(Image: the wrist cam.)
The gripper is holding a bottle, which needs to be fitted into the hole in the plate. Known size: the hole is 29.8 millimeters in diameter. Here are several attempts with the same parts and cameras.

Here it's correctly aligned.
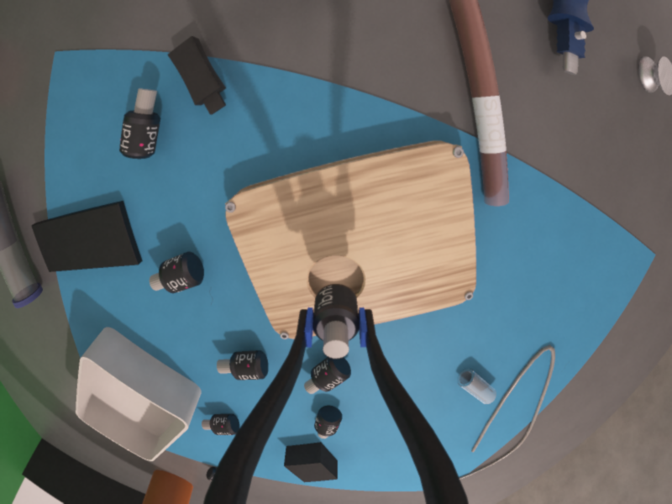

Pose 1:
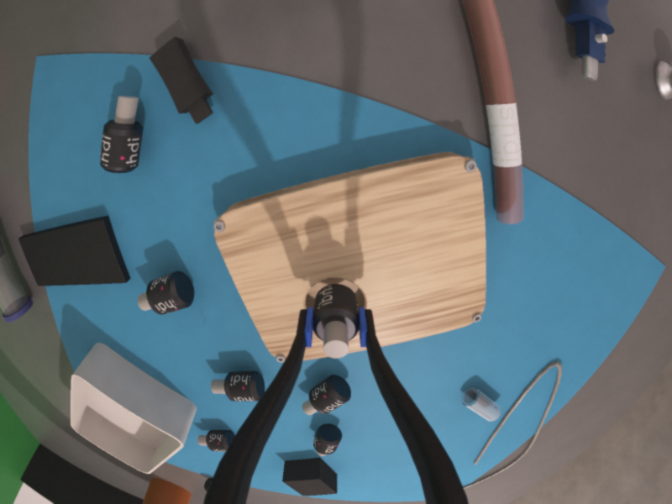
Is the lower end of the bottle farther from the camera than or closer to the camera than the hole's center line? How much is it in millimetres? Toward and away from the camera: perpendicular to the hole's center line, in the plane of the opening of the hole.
4 mm closer
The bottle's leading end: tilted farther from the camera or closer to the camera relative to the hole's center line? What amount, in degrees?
0 degrees
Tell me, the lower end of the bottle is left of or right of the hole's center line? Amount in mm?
0 mm
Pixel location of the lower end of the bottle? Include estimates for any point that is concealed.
(335, 299)
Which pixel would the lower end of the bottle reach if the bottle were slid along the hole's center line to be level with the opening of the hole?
(335, 299)

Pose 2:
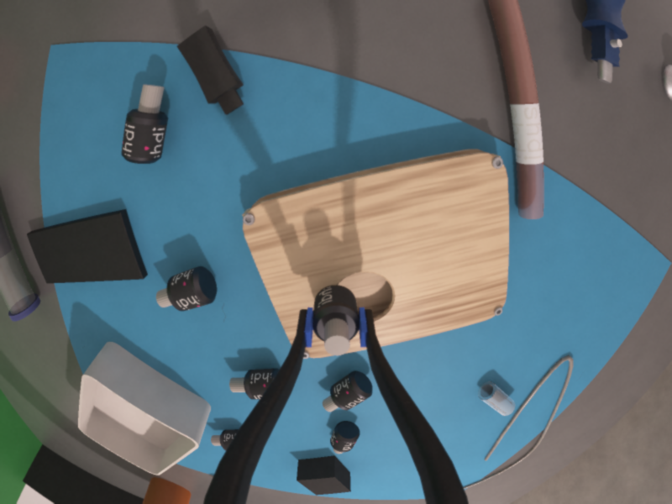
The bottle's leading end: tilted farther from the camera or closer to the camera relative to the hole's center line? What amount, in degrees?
5 degrees farther
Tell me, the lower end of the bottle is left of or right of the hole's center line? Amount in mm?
14 mm left
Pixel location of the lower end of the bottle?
(335, 301)
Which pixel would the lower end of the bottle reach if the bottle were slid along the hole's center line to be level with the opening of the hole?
(335, 299)

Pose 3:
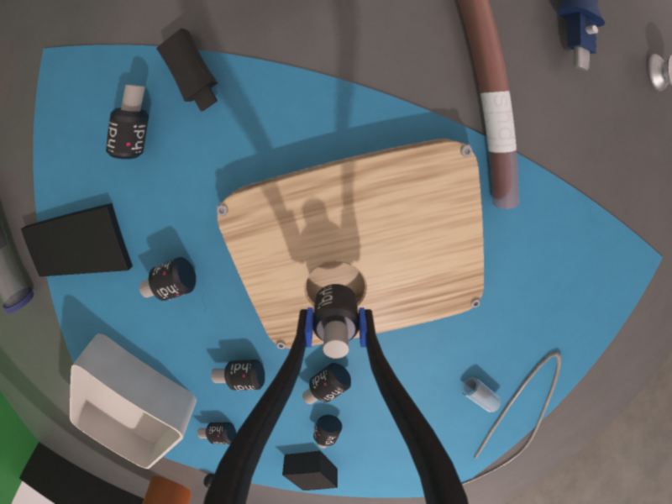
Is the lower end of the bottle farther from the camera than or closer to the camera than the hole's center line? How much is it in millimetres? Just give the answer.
2 mm farther
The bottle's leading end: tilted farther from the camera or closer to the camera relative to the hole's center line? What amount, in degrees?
0 degrees
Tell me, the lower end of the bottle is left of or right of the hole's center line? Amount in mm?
0 mm
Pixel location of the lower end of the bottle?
(335, 299)
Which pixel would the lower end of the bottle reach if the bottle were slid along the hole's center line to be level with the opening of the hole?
(335, 292)

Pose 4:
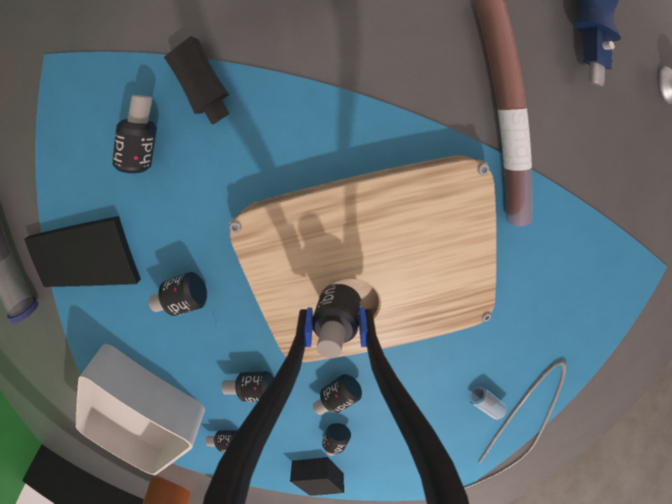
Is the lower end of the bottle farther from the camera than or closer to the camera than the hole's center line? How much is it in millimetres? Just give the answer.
5 mm closer
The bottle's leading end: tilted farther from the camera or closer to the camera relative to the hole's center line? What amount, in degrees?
0 degrees
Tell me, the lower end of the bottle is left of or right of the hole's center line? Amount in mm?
4 mm left
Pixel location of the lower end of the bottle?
(341, 299)
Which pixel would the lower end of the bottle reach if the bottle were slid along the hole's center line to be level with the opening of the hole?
(340, 297)

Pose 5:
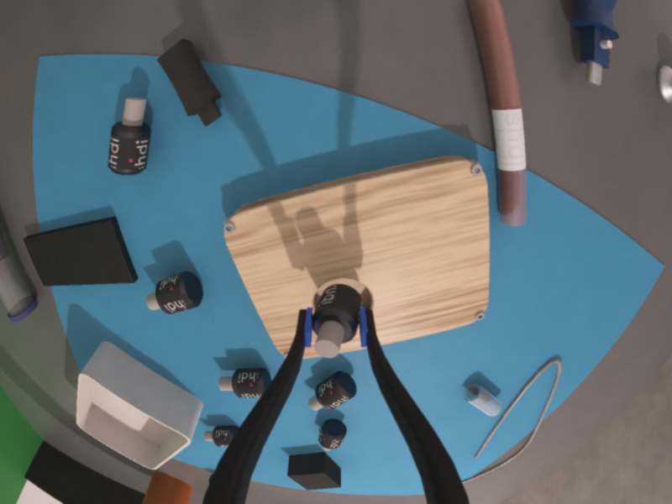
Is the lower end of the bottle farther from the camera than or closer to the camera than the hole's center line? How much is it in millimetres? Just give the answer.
6 mm closer
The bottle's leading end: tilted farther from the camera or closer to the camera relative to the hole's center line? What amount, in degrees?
1 degree farther
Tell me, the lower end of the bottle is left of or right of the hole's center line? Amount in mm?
0 mm
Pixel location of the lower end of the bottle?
(342, 299)
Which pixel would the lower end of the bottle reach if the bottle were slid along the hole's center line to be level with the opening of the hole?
(342, 295)

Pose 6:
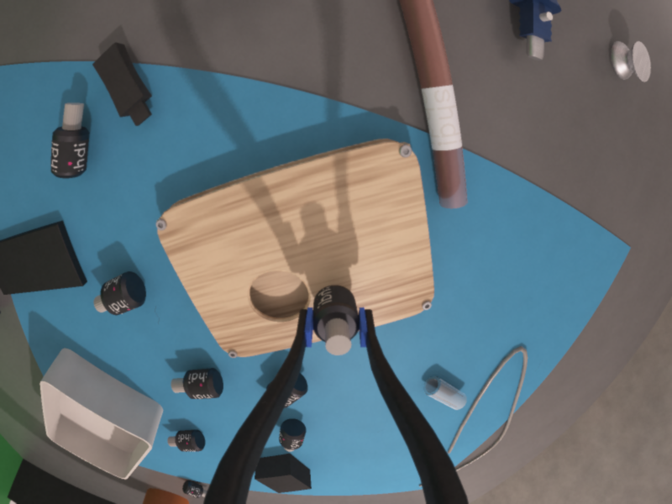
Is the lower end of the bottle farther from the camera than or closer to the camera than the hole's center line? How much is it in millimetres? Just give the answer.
1 mm farther
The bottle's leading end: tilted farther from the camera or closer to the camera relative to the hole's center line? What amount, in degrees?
7 degrees farther
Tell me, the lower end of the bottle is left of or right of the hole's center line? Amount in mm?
27 mm right
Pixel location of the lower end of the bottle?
(334, 301)
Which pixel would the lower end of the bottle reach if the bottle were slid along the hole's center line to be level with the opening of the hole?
(333, 297)

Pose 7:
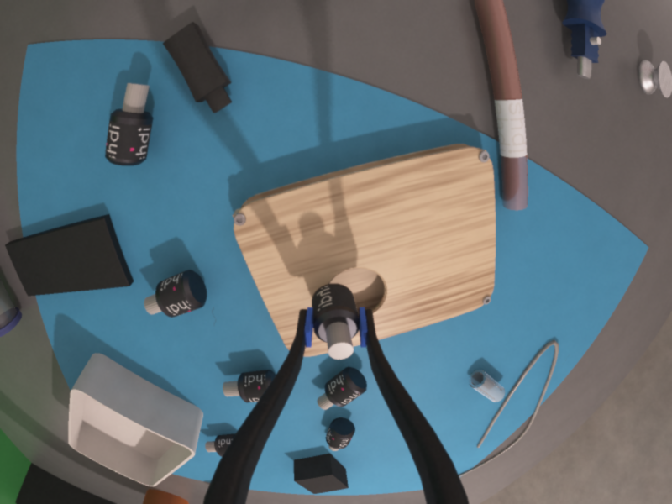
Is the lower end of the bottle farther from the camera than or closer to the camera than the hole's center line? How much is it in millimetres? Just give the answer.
3 mm closer
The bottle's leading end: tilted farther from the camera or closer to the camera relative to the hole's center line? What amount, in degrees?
3 degrees closer
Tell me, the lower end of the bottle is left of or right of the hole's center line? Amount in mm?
12 mm left
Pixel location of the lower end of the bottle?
(332, 298)
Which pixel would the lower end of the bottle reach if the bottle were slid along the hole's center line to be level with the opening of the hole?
(331, 295)
